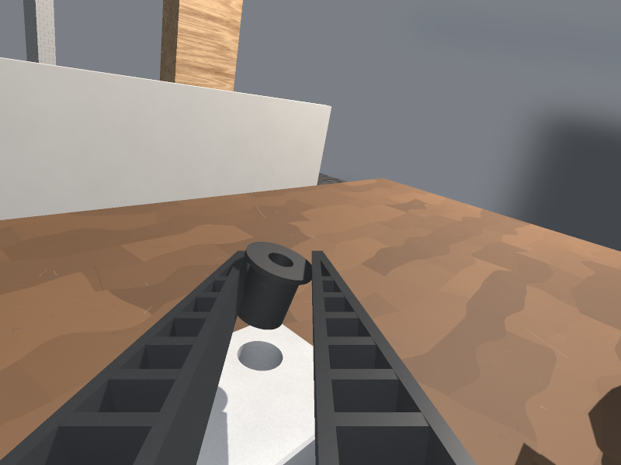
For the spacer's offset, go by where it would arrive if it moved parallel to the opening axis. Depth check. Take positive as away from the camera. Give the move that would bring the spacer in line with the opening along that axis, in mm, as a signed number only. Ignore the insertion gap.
+10

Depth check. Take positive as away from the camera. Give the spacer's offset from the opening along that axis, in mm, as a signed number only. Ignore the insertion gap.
-10

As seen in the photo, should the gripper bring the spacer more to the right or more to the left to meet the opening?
It should bring it more to the right.

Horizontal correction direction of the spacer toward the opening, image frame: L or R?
R

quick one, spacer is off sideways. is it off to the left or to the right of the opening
to the left

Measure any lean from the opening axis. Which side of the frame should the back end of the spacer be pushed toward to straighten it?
Left

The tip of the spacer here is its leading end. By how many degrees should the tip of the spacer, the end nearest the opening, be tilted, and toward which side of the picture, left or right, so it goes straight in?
12° to the right

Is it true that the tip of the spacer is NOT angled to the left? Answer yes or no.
no
